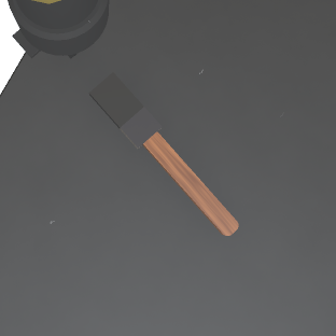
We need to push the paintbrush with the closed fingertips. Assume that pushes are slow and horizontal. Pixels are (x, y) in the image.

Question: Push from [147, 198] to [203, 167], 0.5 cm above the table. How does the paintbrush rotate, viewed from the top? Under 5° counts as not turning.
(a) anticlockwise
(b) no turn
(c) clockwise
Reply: a
